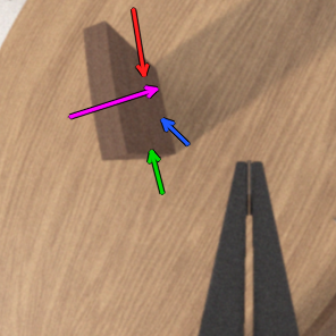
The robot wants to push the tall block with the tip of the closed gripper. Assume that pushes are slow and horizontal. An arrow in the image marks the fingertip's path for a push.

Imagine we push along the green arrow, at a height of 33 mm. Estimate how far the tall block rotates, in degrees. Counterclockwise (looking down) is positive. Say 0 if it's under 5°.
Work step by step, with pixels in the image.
The push goes from (162, 192) to (151, 151).
In the image, it goes mostly up.
The center of mass is at (135, 102). Projected to the push's height, it's at (141, 105).
The push's line passes through the center of mass.
Pushing up, through the center of mass, slides it with almost no turn.
Answer: 0
